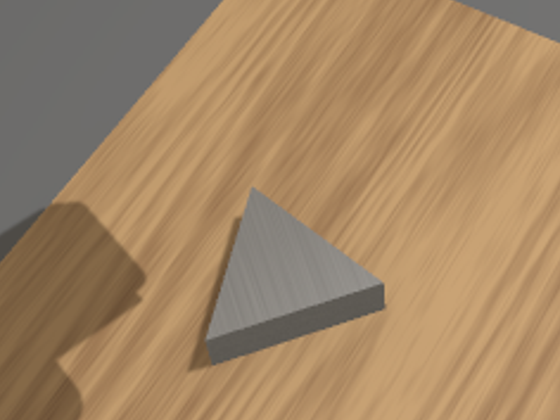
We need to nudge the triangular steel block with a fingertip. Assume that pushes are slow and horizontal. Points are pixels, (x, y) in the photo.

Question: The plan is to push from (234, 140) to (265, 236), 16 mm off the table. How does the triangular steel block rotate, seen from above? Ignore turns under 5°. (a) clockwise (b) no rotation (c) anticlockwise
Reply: b
